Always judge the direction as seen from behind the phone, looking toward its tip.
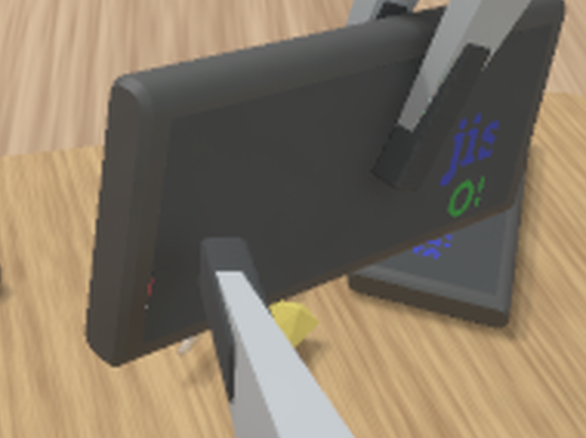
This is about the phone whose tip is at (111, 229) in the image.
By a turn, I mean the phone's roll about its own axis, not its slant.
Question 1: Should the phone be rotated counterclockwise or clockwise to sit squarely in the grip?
Counterclockwise
